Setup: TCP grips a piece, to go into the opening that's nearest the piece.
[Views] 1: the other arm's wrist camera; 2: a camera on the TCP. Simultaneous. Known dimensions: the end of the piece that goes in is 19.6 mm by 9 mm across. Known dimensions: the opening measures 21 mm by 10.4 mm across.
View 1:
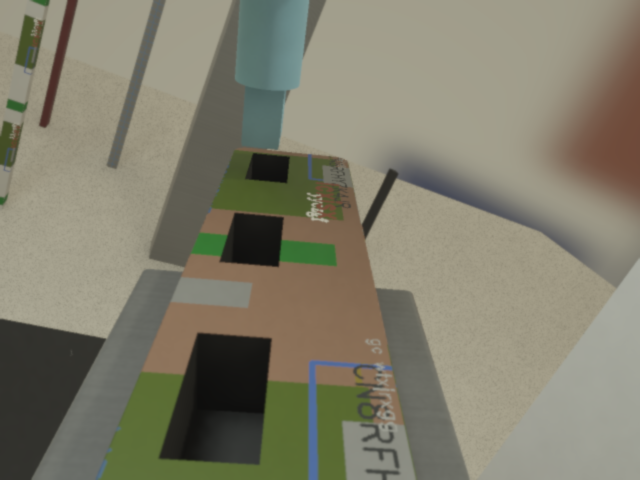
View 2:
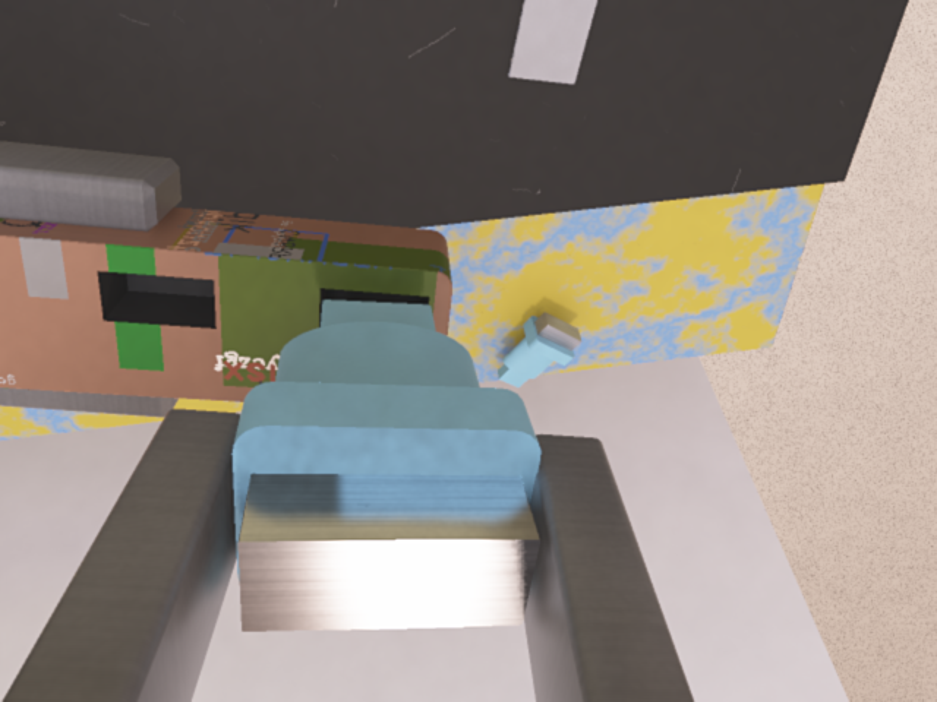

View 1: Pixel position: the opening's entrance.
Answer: [268, 167]

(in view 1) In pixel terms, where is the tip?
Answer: [262, 139]

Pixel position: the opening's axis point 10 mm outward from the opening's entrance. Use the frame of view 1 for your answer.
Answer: [271, 129]

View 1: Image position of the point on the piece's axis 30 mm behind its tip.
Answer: [274, 12]

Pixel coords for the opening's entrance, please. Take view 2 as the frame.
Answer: [373, 316]

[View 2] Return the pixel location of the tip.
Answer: [375, 322]

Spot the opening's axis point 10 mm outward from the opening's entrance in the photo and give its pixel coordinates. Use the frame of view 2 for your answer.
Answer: [371, 340]

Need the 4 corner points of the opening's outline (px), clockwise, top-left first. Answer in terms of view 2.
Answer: [319, 288], [429, 296], [425, 343], [318, 336]

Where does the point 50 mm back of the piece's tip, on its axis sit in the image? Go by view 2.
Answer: [385, 501]

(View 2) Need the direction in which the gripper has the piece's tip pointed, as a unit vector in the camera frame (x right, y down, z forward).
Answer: [-0.13, -0.49, 0.86]

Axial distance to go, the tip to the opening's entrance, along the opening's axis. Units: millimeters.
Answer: 7.0 mm

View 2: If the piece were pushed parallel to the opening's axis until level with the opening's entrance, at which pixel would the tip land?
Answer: [377, 307]

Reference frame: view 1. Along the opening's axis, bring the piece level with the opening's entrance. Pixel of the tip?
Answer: [261, 165]

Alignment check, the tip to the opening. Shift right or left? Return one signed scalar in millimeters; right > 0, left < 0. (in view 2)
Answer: -0.5

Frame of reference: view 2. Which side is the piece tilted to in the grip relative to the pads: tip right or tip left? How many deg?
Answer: left, 5°

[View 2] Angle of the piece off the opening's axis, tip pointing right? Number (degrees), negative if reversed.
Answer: -4

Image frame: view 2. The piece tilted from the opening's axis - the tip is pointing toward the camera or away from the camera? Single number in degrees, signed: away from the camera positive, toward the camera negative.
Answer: -1

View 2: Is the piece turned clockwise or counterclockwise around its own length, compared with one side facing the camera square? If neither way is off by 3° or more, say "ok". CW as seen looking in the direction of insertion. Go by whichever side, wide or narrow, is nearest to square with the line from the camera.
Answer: clockwise

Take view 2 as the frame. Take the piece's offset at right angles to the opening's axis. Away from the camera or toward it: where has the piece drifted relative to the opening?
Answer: Toward it

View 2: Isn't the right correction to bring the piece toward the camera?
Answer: No

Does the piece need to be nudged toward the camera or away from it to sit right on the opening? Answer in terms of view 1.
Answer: Toward it

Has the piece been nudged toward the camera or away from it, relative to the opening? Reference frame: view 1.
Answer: Away from it
